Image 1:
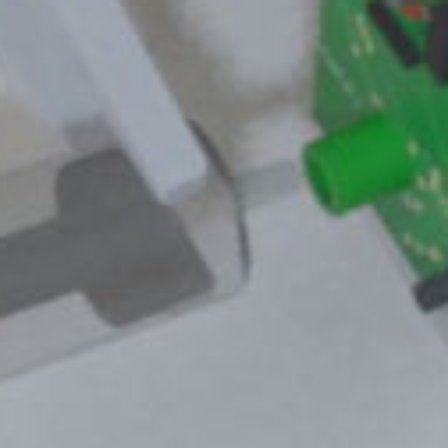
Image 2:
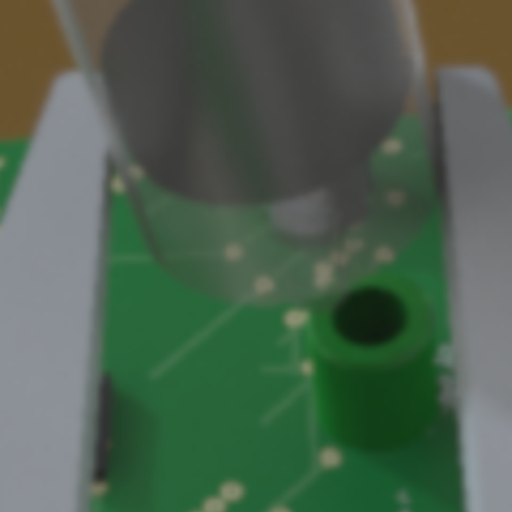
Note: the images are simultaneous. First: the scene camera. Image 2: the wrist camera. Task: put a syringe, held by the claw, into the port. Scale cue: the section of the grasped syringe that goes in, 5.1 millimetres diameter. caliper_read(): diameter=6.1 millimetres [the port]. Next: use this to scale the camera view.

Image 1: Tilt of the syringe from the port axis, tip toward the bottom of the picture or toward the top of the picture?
Down
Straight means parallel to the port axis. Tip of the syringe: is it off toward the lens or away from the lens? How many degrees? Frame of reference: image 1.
Away from the lens, 6°
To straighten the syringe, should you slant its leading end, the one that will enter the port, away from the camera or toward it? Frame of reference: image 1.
toward
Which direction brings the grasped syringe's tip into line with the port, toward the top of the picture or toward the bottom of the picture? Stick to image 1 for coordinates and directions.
Down
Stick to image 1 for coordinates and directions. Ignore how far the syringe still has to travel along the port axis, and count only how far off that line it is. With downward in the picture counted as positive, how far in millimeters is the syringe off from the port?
-2 mm
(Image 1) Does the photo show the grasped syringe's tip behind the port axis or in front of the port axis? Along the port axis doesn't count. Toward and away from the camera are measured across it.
In front
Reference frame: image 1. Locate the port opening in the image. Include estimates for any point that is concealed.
(319, 181)
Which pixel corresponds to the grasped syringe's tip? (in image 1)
(296, 174)
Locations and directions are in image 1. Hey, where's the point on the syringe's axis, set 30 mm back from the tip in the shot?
(71, 252)
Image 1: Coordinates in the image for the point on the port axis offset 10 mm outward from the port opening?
(246, 213)
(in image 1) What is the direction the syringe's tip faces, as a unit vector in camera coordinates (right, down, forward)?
[0.84, -0.26, 0.48]
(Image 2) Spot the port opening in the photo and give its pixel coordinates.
(369, 316)
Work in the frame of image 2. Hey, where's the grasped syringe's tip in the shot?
(320, 293)
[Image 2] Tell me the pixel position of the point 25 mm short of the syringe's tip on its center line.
(253, 59)
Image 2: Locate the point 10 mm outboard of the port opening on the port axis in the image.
(363, 228)
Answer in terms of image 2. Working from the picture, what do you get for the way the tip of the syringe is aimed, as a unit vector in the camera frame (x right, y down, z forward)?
[0.21, 0.74, 0.65]
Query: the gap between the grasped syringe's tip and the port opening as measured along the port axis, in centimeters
0.3 cm
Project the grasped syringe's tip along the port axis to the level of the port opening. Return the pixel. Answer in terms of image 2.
(323, 320)
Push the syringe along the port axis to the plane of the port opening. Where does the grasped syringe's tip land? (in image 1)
(319, 164)
